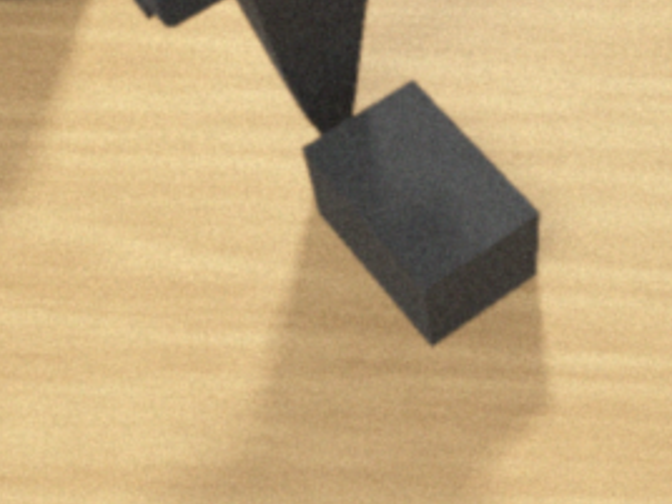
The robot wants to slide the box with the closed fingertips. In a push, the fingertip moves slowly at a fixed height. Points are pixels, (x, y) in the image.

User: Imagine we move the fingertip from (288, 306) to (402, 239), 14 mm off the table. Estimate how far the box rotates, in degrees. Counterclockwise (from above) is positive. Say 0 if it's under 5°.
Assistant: 0
